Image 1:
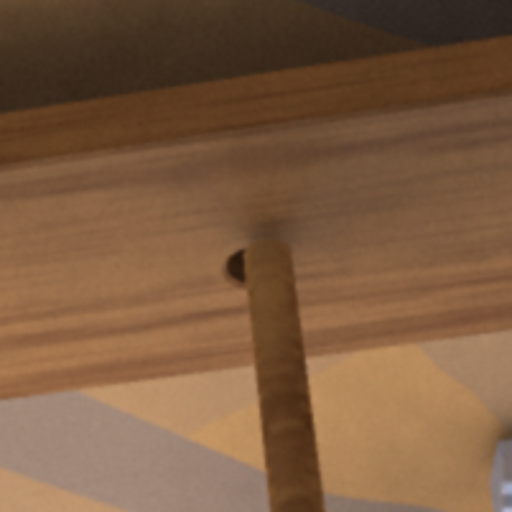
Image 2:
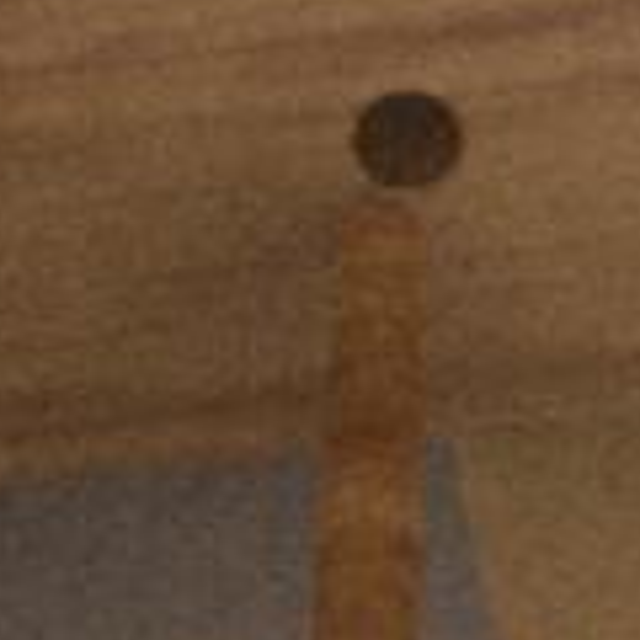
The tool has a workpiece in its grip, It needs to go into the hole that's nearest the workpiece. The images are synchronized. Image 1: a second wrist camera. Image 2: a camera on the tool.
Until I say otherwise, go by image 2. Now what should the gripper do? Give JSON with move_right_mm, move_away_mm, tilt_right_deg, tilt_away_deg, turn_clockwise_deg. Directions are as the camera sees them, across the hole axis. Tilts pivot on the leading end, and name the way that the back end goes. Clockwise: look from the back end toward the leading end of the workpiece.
{"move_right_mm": 1.7, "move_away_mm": -4.1, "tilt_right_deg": 3, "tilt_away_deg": 0, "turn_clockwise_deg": 0}
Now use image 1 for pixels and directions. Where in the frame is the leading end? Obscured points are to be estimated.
[267, 254]
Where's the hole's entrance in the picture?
[255, 269]
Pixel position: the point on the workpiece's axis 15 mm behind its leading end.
[284, 399]
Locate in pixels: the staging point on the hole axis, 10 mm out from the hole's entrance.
[259, 360]
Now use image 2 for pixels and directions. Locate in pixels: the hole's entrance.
[406, 144]
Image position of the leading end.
[381, 240]
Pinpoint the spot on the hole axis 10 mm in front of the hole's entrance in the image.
[417, 236]
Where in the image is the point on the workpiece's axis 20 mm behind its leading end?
[372, 451]
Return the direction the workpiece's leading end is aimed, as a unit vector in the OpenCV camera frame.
[0.07, -0.39, 0.92]
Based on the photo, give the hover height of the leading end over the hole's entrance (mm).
2
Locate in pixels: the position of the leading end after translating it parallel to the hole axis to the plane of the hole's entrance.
[380, 222]
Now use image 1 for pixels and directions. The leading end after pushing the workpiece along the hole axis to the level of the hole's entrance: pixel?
[266, 237]
